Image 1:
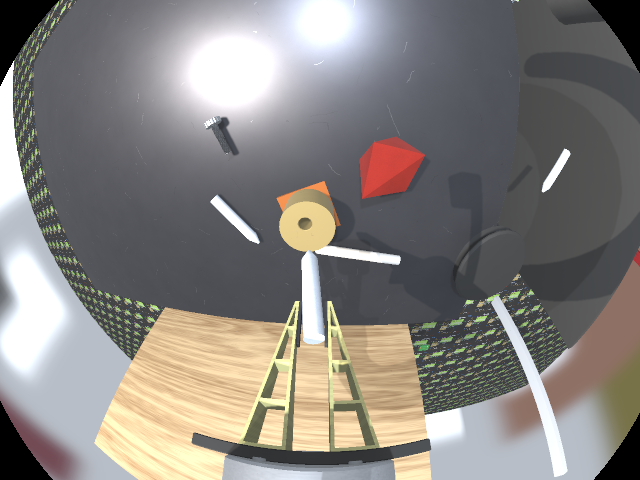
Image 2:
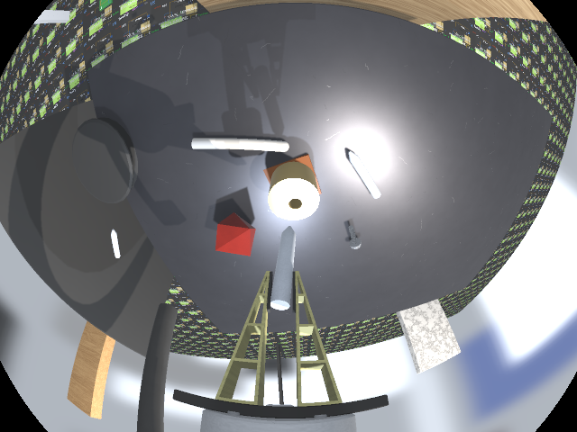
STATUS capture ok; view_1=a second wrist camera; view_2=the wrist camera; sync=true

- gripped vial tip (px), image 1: (309, 251)
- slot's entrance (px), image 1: (305, 224)
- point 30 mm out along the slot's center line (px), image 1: (302, 240)
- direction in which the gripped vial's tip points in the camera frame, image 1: [-0.08, -0.58, 0.81]
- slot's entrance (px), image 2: (295, 204)
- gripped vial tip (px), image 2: (289, 227)
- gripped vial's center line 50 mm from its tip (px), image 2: (284, 270)
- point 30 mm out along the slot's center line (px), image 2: (295, 222)
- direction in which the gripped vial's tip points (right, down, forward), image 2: [0.07, -0.58, 0.81]
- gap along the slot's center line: 41 mm
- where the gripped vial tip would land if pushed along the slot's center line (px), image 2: (289, 200)
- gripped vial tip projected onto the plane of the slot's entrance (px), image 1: (311, 228)
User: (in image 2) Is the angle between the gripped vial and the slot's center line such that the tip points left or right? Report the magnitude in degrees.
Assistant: right, 4.2°
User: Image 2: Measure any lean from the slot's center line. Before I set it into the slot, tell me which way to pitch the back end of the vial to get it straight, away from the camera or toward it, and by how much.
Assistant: Away from the camera by 4.9°
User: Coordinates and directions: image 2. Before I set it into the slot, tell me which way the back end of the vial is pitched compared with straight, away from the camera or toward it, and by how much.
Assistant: Toward the camera by 4.9°
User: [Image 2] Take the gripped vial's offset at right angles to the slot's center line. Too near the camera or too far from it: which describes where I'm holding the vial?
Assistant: Too near the camera.
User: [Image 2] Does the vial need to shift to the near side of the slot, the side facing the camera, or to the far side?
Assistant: far
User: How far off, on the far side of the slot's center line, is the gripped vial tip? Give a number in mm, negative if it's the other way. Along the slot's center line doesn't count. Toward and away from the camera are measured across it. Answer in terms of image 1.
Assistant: 3
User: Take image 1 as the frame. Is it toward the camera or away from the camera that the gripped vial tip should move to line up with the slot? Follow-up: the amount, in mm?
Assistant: toward, 3 mm
